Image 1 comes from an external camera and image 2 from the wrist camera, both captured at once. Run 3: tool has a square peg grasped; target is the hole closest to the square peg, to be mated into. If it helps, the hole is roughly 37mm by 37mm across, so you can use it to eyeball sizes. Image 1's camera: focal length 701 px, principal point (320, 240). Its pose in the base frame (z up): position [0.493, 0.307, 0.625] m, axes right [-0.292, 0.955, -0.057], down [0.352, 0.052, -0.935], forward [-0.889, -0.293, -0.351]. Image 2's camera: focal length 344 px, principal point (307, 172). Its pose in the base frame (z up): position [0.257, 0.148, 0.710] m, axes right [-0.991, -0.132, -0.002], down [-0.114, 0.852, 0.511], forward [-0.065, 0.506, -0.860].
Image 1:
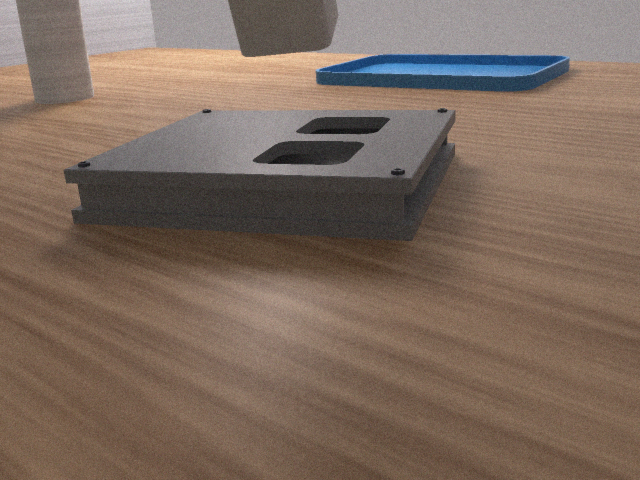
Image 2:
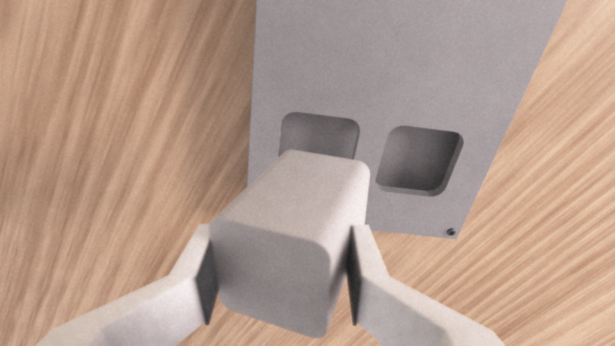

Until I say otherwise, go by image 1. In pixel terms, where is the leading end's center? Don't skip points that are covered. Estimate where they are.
(291, 33)
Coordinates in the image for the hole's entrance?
(309, 151)
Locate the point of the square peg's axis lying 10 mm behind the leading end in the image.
(285, 7)
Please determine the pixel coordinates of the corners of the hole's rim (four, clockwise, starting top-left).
(246, 163), (281, 140), (368, 141), (343, 165)
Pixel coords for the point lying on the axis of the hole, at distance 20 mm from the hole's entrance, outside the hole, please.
(306, 99)
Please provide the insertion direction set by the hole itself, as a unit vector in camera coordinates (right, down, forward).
[0.06, 0.93, 0.35]
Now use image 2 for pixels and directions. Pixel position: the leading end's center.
(322, 195)
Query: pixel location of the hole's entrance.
(317, 151)
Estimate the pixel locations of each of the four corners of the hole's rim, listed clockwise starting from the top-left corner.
(282, 110), (363, 120), (347, 187), (275, 179)
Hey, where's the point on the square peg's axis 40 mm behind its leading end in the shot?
(276, 267)
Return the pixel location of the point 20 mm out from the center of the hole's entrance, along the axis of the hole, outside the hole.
(318, 172)
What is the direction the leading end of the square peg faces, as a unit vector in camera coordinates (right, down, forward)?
[0.35, -0.43, 0.83]
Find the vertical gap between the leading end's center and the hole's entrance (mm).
44.0 mm
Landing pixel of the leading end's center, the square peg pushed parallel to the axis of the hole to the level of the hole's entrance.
(319, 142)
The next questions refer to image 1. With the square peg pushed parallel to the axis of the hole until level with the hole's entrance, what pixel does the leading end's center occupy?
(299, 151)
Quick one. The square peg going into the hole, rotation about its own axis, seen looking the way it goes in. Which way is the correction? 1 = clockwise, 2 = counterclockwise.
1
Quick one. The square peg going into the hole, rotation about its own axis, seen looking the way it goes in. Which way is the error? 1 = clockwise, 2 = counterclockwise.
2
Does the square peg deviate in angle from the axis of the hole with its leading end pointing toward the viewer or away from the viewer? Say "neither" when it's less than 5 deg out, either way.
Away
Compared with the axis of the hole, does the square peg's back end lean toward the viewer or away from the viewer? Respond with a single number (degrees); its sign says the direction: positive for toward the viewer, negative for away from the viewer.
+19.2
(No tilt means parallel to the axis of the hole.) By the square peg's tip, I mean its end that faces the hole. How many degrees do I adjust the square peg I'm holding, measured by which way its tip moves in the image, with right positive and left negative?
-7.1°
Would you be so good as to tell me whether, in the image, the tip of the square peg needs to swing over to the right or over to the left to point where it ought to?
It needs to swing 7.1° over to the left.
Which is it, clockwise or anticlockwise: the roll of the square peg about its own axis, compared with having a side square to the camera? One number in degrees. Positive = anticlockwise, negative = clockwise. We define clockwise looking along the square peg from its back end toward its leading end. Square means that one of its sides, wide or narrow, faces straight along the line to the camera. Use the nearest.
-14.1
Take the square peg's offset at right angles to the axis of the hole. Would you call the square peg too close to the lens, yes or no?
No
